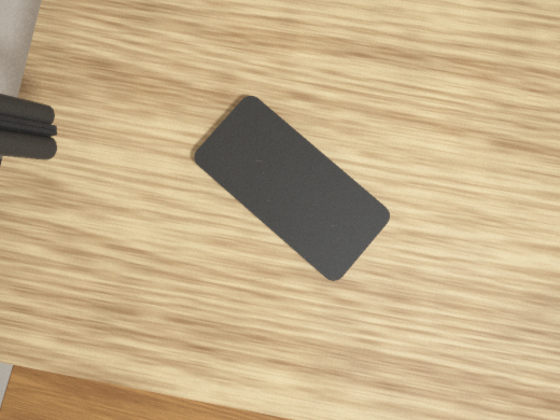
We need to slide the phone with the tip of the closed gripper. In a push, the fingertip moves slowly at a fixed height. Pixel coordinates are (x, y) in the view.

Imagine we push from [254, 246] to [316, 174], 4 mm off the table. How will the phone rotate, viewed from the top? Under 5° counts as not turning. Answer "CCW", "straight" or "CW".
CCW
